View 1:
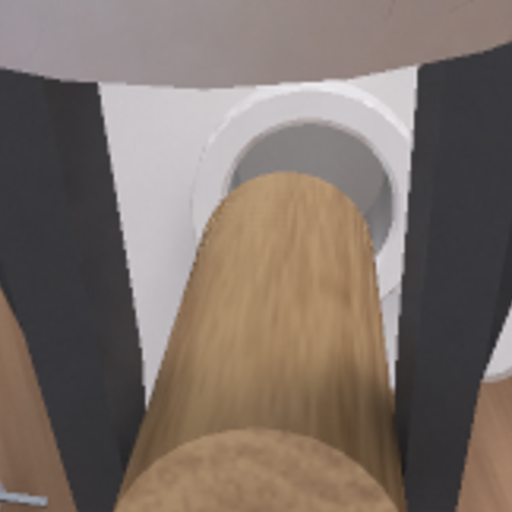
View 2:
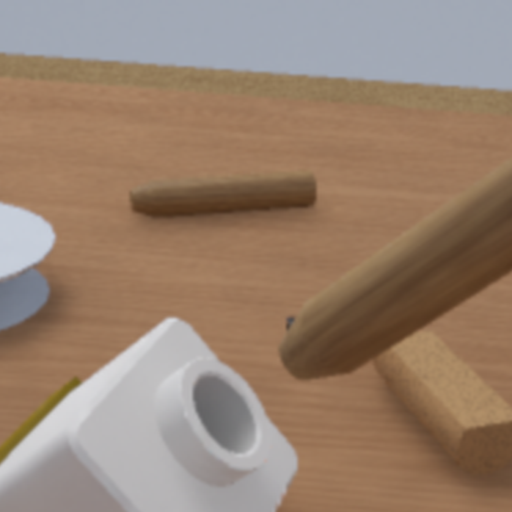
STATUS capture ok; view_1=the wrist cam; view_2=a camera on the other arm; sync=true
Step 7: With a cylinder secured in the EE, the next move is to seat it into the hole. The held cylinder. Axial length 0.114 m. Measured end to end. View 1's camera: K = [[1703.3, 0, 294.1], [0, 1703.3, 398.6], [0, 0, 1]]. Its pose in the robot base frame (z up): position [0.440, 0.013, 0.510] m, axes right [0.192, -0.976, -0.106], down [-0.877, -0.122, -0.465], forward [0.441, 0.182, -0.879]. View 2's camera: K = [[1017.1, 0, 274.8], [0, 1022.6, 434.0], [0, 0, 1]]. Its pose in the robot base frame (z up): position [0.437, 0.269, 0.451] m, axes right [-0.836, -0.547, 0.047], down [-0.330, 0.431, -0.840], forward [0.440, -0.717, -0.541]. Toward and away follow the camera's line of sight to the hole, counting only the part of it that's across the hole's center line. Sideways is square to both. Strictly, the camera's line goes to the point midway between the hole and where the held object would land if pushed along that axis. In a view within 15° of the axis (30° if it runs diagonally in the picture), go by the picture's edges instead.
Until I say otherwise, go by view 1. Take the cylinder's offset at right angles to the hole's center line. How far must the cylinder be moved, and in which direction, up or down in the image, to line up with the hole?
2.2 mm down
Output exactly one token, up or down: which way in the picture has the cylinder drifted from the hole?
up
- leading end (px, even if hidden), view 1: (288, 236)
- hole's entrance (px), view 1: (310, 208)
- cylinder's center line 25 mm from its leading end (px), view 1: (284, 280)
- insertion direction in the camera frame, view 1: [0.02, -0.30, 0.95]
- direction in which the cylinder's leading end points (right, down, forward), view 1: [0.02, -0.30, 0.95]
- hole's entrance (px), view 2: (227, 413)
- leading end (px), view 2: (294, 360)
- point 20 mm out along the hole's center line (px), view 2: (276, 380)
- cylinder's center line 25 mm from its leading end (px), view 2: (364, 313)
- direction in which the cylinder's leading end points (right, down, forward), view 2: [-0.72, 0.44, 0.54]
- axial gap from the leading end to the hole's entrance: 29.8 mm
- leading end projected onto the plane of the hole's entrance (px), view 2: (219, 410)
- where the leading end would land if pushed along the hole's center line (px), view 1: (292, 194)
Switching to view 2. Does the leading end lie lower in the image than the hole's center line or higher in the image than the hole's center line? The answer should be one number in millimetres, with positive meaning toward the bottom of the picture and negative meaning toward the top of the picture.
-1.9
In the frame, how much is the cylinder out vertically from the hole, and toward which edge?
1.9 mm, toward the top edge
